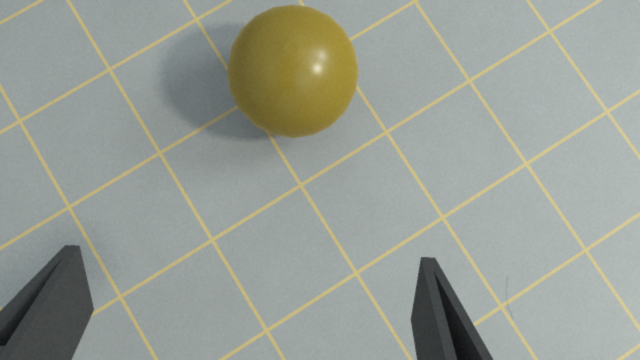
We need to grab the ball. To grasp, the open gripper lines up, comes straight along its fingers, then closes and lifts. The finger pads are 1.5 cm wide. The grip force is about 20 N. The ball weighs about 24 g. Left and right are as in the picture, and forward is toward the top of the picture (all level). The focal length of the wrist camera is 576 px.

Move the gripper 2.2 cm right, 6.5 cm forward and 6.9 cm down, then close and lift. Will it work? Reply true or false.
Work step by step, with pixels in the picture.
Open fingertips: [253, 64] and [440, 71]
Their height above the table: 2.8 cm
Way in: a finger hits the ball at [249, 94].
Answer: false
